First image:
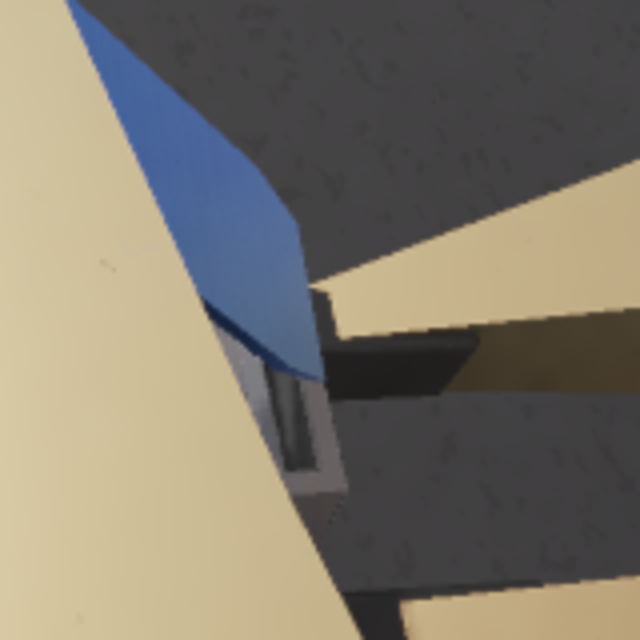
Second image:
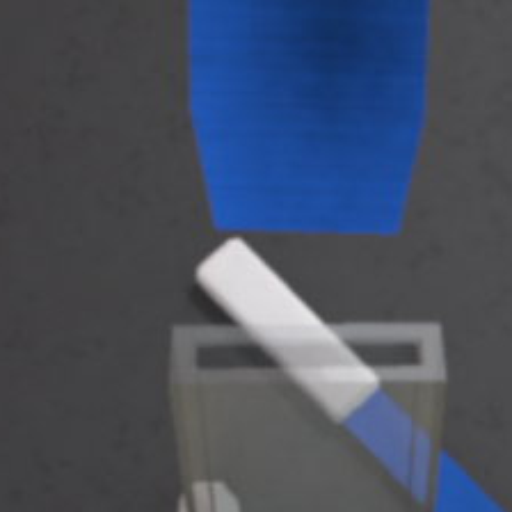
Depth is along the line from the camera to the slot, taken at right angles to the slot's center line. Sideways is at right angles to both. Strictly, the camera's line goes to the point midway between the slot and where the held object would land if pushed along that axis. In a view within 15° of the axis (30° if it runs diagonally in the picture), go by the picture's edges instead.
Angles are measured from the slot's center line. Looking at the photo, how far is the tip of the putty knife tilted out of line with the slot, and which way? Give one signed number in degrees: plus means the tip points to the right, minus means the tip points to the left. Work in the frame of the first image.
28.1°
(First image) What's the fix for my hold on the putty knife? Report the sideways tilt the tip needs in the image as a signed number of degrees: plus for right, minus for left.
-28.1°
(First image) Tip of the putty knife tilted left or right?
Right
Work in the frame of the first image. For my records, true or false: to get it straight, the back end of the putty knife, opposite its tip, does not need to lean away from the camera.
False
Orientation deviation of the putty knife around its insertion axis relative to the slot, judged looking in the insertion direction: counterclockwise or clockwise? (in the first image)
clockwise
